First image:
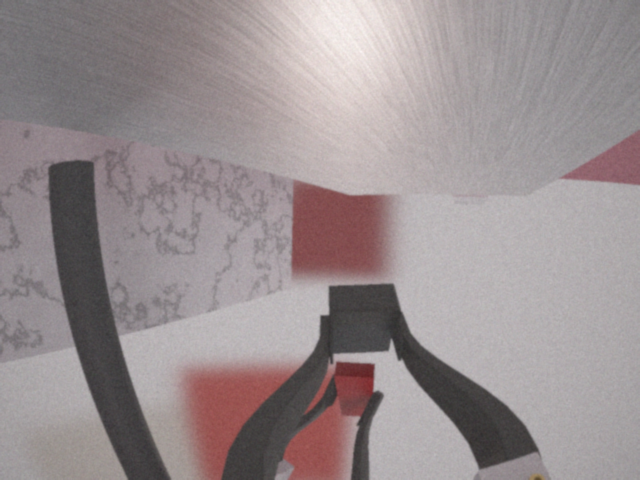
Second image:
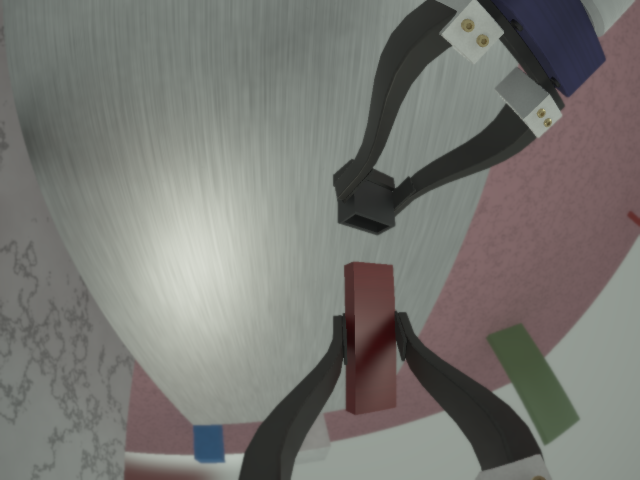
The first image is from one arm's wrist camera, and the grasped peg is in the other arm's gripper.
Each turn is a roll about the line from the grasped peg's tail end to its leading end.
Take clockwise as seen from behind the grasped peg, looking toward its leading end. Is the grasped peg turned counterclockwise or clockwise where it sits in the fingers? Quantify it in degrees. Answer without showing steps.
27° clockwise

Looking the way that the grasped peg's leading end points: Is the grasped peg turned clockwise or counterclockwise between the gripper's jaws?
Clockwise

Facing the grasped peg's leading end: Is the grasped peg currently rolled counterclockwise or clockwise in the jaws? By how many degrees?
27° counterclockwise

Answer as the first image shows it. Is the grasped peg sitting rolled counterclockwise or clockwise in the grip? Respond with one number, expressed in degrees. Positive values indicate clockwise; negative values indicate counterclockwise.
-27
